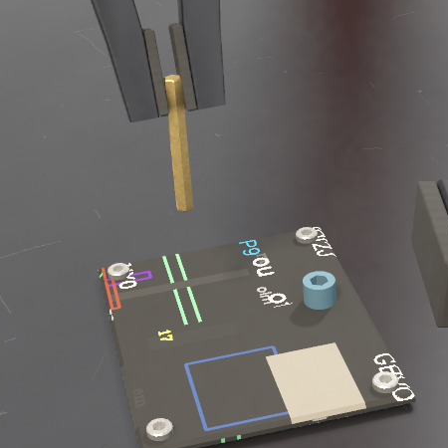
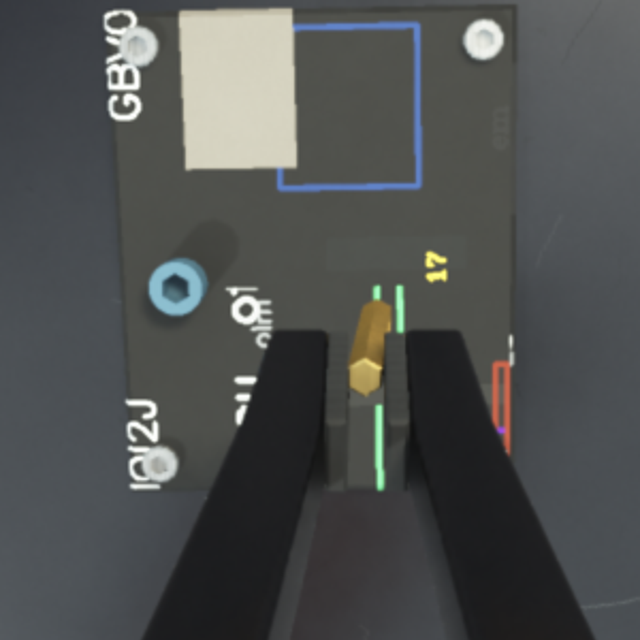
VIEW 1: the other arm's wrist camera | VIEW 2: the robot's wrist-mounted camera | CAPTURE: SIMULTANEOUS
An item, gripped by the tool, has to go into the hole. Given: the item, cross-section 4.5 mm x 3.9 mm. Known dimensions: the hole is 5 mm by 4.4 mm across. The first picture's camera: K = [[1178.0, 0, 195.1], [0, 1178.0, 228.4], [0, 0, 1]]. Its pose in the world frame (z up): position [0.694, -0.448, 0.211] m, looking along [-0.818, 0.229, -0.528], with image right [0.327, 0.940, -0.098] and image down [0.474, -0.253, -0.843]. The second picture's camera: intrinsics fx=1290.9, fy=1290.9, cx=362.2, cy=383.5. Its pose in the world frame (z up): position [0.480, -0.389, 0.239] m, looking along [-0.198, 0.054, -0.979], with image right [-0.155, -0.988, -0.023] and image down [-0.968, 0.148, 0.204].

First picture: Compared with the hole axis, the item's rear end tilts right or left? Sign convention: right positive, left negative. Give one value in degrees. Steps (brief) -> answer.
Leading end at (185, 208)
30 mm back along its center line: (174, 94)
If it were straight, that would be at (171, 98)
The difference has a component of 2.3 px right
At about 4.27 px/mm, that's 2.3 / 4.27 = 0.5 mm
Its rear end leans asin(0.5 / 30) = 1° that way, so its leading end points left
Answer: 1
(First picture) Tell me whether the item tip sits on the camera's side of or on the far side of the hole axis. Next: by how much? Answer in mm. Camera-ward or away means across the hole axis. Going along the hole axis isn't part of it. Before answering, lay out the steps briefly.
The first picture: leading end at (185, 208), hole at (318, 280)
The second picture: leading end at (377, 314), hole at (175, 288)
Let g be the gap along the axis, d the offset away from the first picture's camera, and s the offset to the right in the first picture
s ≈ -32.3 mm
In the first picture it looks 19.3 mm out along the axis: 0.82 g + 0.57 d + 0.04 s = 19.3
In the second picture it looks 19.9 mm across the axis (down is positive): 0.67 d - 0.74 s = 19.9
Solving: g = 29.3 mm, d = -6.0 mm
Answer: camera's side, 6.0 mm
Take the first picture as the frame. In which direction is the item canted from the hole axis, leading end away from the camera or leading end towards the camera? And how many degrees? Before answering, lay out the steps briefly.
Leading end at (185, 208)
30 mm back along its center line: (174, 94)
If it were straight, that would be at (171, 98)
The difference has a component of 3.6 px away from the camera
At about 1.86 px/mm, that's 3.6 / 1.86 = 1.9 mm
Its rear end leans asin(1.9 / 30) = 4° that way, so its leading end points towards the camera
Answer: towards, 4°
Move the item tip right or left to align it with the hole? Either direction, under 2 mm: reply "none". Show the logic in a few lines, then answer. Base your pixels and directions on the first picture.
Leading end at (185, 208), hole at (318, 280)
Gap along the axis ≈ 29.2 mm
Pushed straight in, it lands at (196, 304)
Its miss has a component of 123.8 px left
Scale that way ≈ 3.83 px/mm
Offset = 123.8 / 3.83 = 32.3 mm
Answer: right
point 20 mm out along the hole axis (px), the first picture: (315, 215)
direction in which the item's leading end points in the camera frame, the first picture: [0.08, 0.88, 0.47]
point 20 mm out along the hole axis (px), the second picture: (152, 306)
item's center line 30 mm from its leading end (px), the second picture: (366, 368)
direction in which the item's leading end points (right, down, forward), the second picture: [0.05, -0.26, 0.96]
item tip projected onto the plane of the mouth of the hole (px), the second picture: (379, 286)
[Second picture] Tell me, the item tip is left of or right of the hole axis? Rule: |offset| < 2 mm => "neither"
right
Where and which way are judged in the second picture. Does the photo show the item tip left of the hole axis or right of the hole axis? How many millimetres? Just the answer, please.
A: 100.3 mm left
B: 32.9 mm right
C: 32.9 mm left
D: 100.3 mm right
B
